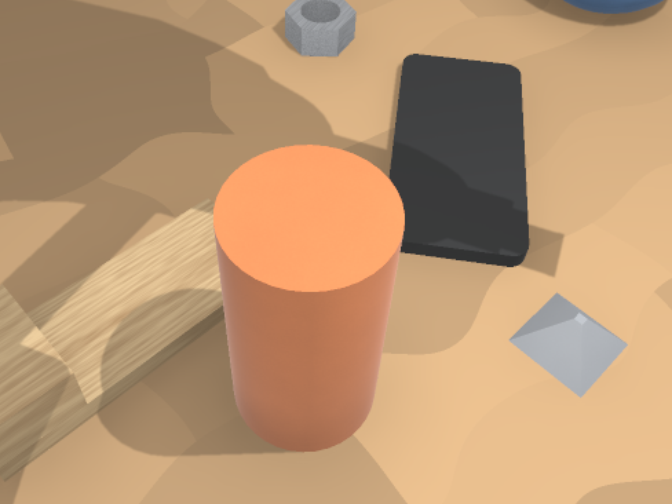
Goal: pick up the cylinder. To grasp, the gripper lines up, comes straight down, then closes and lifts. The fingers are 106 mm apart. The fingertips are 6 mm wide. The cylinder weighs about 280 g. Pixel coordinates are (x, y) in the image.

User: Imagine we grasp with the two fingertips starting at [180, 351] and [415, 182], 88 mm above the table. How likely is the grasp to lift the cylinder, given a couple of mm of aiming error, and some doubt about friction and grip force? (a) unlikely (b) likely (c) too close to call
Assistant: b
